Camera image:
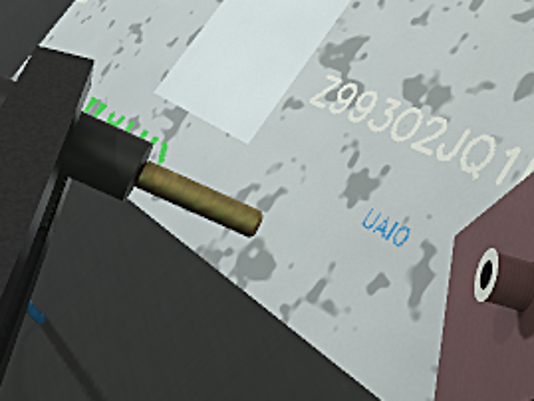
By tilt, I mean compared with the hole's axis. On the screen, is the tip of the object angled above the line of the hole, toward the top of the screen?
No

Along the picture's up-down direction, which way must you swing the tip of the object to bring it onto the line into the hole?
Upward

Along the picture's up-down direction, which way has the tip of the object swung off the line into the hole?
Downward

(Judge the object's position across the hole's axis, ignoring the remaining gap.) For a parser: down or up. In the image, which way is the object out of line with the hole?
down

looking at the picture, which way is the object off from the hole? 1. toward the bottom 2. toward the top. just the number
1

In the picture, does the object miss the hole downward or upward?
It misses downward in the picture.

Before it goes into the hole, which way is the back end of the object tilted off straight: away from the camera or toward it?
The back end is tilted 2.9° away from the camera.
